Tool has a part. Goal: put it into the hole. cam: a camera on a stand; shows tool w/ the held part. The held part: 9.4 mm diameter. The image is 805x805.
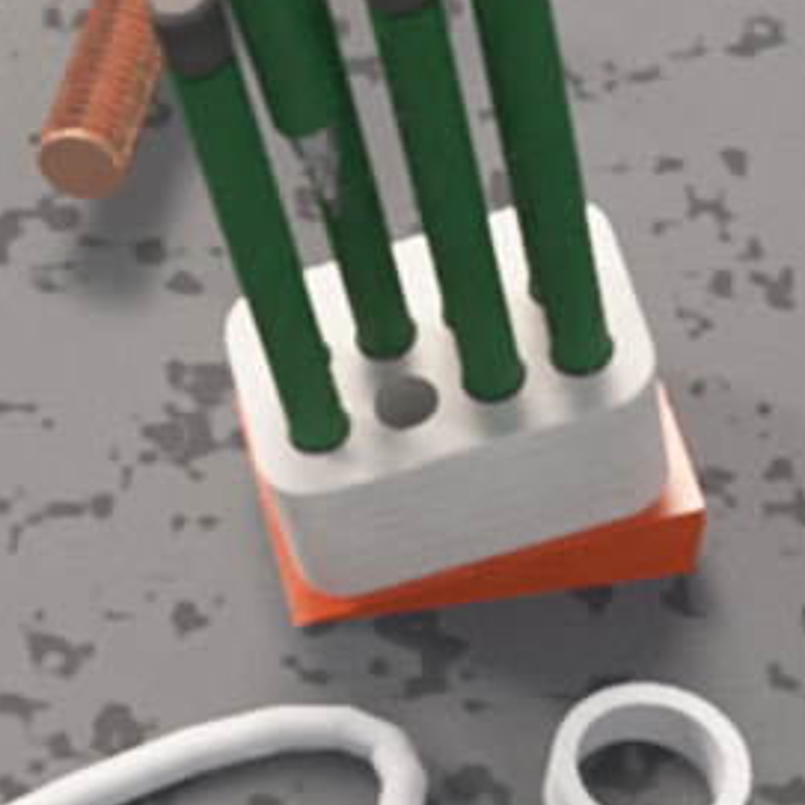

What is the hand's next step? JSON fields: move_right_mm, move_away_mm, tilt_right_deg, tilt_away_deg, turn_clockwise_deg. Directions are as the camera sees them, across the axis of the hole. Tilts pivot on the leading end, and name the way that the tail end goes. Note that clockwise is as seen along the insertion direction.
{"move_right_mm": 2.2, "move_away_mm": -0.3, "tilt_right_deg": 2, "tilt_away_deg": -2, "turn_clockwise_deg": 0}
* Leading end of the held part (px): (338, 216)
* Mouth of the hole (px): (406, 402)
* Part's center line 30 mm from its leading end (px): (288, 67)
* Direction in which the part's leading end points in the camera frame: [0.25, 0.51, 0.82]
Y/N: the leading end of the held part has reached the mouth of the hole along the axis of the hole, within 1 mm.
No
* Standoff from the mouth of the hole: 44.8 mm
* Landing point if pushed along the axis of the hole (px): (392, 404)
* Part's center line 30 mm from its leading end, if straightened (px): (296, 70)
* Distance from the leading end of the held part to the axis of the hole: 2.2 mm
